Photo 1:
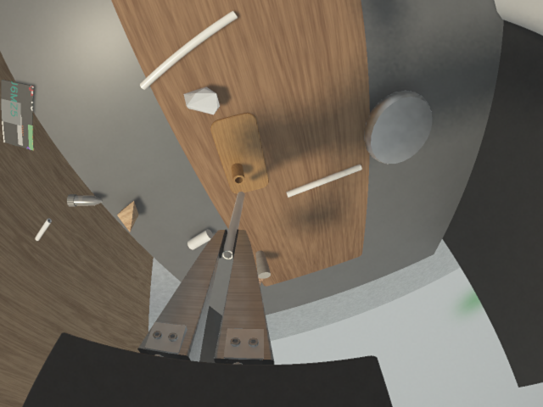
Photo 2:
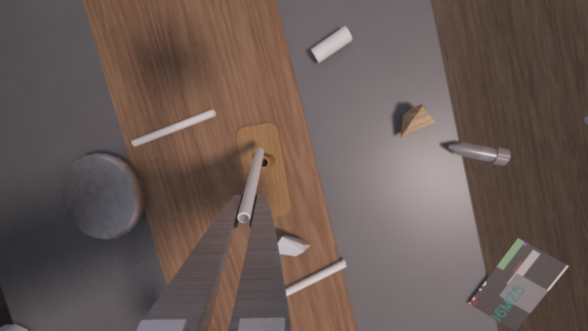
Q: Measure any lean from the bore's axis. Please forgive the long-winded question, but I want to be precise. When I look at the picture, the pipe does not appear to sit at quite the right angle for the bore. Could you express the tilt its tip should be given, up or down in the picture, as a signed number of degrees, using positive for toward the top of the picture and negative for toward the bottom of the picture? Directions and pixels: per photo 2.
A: -21°

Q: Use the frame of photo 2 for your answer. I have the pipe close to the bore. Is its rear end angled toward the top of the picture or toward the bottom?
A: Bottom

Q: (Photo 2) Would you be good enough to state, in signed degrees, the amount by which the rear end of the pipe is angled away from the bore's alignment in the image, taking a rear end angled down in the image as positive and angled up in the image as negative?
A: +21°

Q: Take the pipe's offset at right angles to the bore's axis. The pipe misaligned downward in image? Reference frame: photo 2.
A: No

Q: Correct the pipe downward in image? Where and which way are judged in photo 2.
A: Yes

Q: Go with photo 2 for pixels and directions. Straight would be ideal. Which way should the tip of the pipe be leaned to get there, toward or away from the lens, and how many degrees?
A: Toward the lens, 4°

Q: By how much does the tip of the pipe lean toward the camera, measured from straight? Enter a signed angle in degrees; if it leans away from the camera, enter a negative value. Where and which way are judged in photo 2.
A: -4°

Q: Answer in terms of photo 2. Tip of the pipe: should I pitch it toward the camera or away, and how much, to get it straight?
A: Toward, 4°
